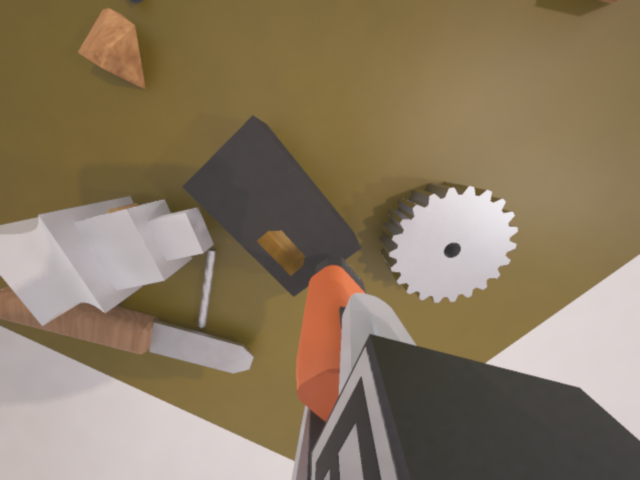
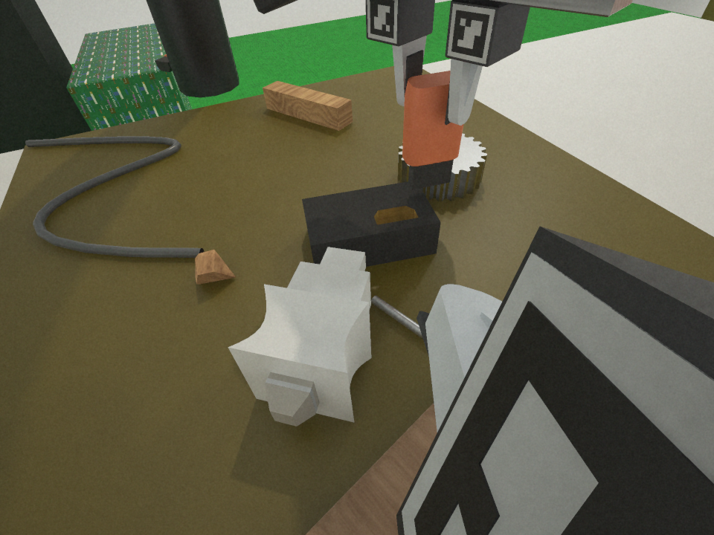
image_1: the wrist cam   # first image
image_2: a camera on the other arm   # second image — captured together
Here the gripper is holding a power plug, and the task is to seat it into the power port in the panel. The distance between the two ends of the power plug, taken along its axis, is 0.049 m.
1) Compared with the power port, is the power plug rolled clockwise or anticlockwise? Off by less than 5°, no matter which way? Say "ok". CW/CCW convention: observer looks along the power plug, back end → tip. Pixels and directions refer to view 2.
ok

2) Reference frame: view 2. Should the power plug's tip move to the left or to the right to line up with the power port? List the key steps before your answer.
Tip at (427, 180), power port at (394, 214)
Gap along the axis ≈ 6.8 mm
Pushed straight in, it lands at (426, 192)
Its miss has a component of 30.1 px to the right
Scale that way ≈ 2.03 px/mm
Offset = 30.1 / 2.03 = 14.8 mm
Final answer: Left

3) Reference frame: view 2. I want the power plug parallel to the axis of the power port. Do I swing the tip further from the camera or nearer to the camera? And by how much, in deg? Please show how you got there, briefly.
If it were straight, the power plug would be seen about 57° from end-on
It's seen about 54° from end-on
Its back end leans 57 - 54 = 3° nearer to the camera, so its tip points further from the camera
Final answer: Nearer, 3°

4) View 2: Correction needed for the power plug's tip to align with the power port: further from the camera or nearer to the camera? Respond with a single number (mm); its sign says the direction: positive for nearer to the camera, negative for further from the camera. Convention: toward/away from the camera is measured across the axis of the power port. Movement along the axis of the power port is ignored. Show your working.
View 2: tip at (427, 180), power port at (394, 214)
View 1: tip at (342, 275), power port at (283, 251)
Let g be the gap along the axis, d the offset away from view 2's camera, and s the offset to the right in view 2
s ≈ 14.9 mm
In view 2 it looks 16.9 mm out along the axis: 0.79 g + 0.62 d - 0.03 s = 16.9
In view 1 it looks 1.0 mm out along the axis: 0.42 g - 0.61 d + 0.67 s = 1.0
Solving: g = 6.8 mm, d = 19.4 mm
Final answer: 19.4

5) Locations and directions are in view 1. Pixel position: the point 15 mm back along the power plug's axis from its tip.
(344, 299)

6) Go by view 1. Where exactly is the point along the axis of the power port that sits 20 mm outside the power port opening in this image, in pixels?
(274, 275)

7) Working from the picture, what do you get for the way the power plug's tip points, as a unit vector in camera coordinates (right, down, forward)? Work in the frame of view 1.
[0.04, -0.36, 0.93]

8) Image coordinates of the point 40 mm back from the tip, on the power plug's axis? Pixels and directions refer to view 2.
(435, 101)

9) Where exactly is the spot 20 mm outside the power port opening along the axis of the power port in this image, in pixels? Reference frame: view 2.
(395, 178)

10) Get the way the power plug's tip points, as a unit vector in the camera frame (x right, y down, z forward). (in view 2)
[0.06, 0.66, 0.75]

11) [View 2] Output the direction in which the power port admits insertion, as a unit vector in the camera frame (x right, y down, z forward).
[0.05, 0.69, 0.72]

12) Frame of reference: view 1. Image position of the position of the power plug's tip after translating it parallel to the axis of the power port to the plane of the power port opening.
(340, 267)
